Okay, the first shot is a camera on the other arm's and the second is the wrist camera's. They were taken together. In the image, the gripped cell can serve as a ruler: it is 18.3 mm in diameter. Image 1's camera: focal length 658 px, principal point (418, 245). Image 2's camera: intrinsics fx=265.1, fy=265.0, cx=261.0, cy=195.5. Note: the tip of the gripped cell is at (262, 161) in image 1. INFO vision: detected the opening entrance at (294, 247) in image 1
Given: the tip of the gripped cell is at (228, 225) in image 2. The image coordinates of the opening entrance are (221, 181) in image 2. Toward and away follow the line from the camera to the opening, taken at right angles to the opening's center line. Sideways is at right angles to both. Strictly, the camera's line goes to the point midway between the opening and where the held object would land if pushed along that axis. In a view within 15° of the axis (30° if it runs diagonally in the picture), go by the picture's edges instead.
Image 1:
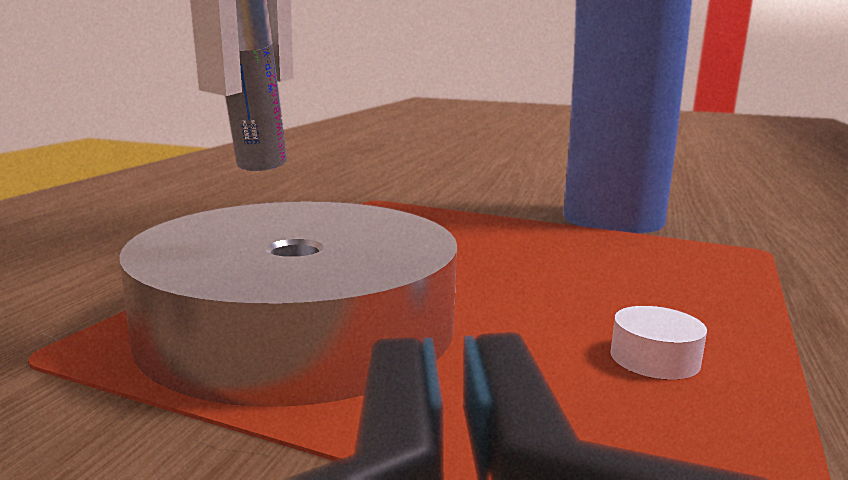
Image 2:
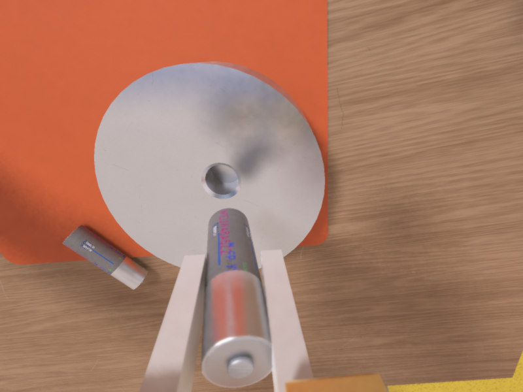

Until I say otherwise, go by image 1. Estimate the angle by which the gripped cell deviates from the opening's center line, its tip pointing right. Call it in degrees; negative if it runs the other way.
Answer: 5
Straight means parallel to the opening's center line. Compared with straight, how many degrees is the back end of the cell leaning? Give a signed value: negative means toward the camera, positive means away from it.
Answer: -11°
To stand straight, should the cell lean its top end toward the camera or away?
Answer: away
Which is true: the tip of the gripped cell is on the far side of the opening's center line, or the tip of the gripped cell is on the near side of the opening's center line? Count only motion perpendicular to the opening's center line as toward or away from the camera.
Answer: near side
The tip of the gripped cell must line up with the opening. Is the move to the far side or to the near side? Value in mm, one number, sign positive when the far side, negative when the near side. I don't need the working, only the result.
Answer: 2.7
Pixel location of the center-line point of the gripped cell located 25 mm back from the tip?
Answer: (252, 95)
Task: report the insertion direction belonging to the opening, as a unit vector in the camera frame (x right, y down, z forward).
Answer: [-0.02, 0.95, 0.30]
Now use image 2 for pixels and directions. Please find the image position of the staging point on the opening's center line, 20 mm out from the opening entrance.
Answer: (213, 198)
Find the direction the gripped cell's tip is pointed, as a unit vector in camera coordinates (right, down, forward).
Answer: [-0.15, -0.40, 0.90]
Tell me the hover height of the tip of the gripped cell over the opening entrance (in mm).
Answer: 34.4
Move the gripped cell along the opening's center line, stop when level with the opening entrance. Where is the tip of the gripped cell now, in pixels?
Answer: (237, 191)
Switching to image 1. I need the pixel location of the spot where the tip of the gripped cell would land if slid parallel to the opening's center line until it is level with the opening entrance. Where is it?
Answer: (266, 250)
